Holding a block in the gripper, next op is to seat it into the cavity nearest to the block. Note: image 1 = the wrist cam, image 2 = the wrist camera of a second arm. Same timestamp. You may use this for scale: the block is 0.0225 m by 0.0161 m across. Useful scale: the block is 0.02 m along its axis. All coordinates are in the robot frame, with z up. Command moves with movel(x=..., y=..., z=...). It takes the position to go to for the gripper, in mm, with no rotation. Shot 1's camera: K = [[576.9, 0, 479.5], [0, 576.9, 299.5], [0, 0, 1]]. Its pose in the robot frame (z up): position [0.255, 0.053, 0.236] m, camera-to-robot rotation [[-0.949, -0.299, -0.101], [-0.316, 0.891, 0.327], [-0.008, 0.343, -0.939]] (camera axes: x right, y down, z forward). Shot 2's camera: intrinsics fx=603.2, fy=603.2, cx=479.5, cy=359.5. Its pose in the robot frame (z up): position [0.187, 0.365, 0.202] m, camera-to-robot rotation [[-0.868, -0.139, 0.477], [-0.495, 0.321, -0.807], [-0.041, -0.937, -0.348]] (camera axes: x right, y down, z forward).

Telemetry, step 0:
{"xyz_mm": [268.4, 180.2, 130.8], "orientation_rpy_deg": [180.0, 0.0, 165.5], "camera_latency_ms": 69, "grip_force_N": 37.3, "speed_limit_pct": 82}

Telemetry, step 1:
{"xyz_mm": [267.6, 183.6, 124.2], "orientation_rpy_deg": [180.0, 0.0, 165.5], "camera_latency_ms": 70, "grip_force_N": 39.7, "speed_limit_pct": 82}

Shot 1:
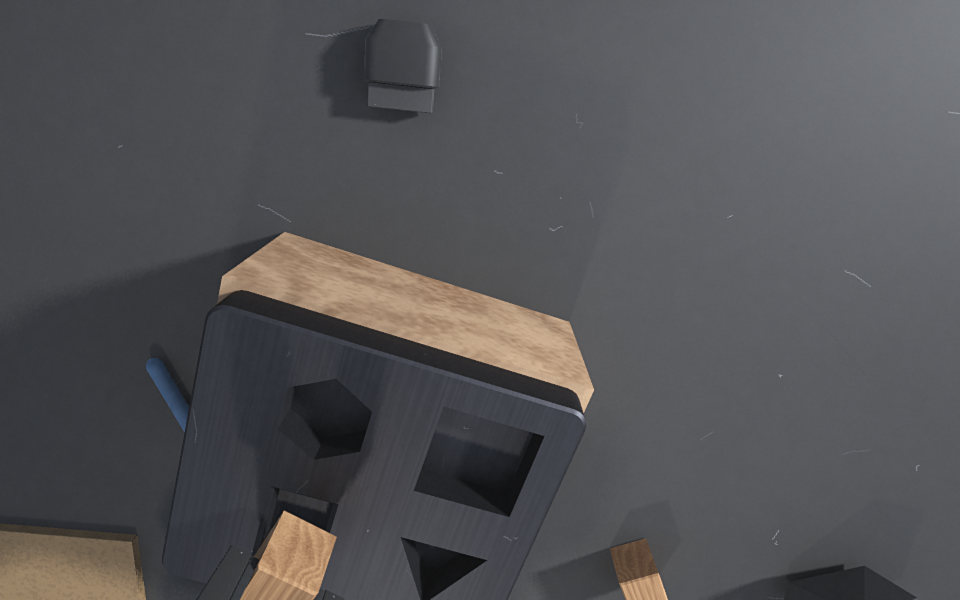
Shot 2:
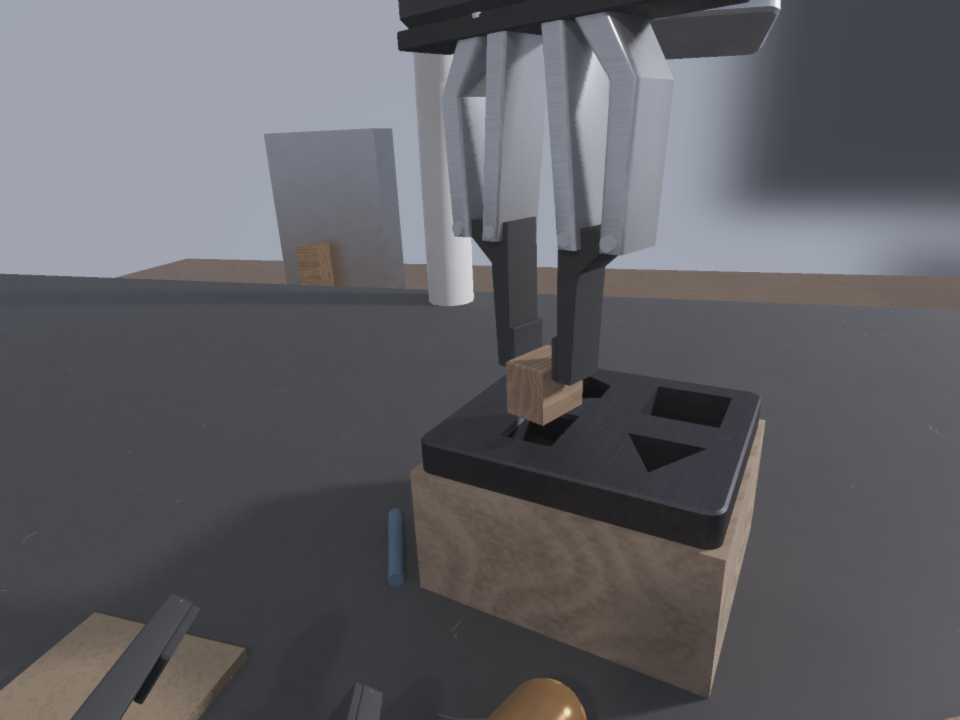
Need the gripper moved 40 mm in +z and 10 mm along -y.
movel(x=267.6, y=173.6, z=164.2)

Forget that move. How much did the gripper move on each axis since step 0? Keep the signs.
[-0.8, 3.4, -6.6]

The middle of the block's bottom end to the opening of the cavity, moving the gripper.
movel(x=269.3, y=183.6, z=117.5)
